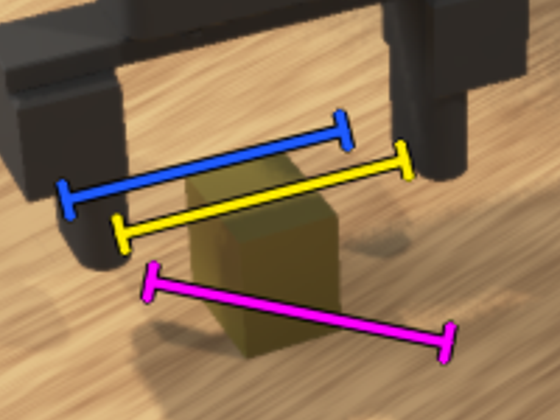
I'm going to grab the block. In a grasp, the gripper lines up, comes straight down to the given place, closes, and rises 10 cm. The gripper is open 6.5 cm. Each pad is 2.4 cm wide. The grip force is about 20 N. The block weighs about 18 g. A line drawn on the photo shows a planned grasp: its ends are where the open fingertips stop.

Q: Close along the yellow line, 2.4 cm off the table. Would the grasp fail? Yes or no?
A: No
